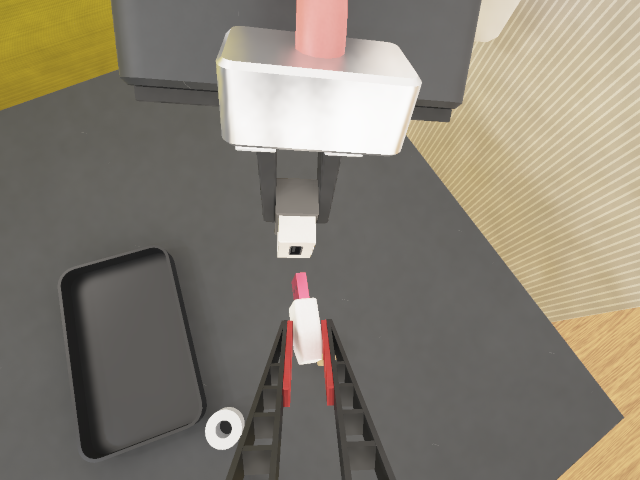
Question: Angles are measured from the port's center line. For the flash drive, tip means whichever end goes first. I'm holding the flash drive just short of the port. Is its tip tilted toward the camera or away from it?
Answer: Away from the camera.

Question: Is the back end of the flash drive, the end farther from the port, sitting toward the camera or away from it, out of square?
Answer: Toward the camera

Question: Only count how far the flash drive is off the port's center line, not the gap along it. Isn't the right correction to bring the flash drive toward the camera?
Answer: No

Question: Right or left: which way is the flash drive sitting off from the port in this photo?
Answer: right

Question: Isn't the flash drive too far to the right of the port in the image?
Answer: Yes

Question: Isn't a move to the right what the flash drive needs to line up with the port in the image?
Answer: No

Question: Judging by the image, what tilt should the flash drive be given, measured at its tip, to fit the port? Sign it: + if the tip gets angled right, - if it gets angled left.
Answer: 7°
